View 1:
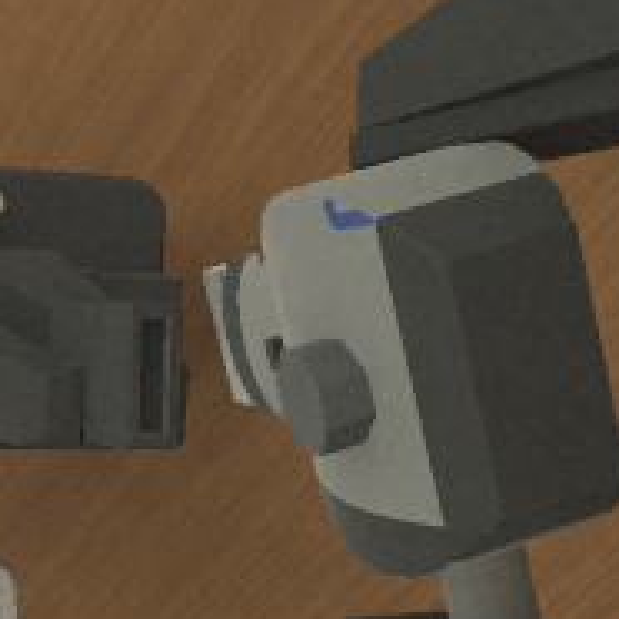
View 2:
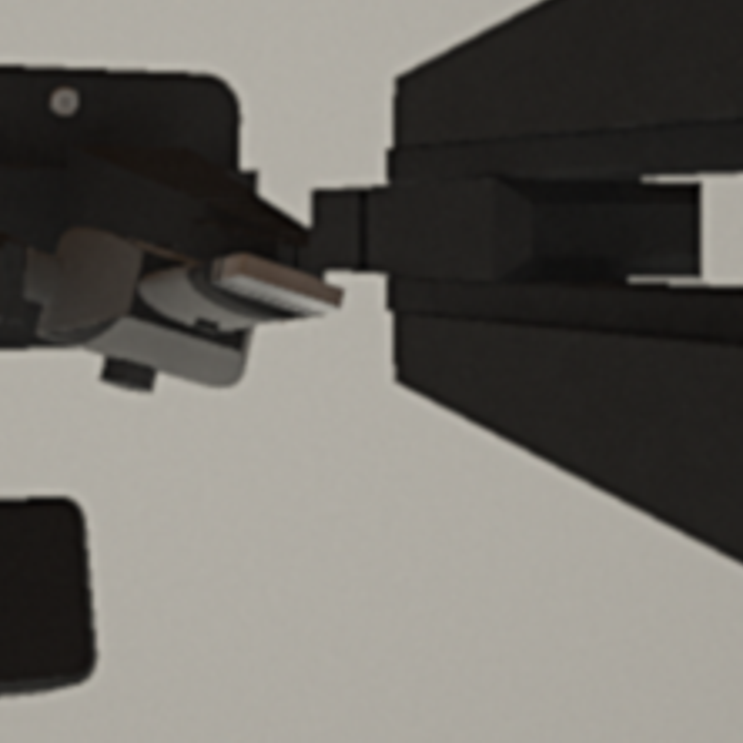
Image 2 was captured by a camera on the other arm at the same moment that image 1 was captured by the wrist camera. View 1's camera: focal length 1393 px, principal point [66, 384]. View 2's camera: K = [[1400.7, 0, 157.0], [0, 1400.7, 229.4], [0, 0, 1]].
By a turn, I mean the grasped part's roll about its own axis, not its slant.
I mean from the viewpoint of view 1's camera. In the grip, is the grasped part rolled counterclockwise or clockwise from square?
counterclockwise
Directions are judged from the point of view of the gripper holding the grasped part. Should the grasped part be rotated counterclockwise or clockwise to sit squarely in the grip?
clockwise
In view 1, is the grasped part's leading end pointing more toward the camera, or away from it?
away
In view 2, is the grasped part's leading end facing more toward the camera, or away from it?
toward
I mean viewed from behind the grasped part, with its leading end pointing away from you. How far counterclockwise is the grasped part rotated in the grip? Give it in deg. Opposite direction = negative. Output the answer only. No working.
17.0
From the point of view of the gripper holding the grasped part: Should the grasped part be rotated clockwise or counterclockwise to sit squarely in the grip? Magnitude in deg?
17.0° clockwise
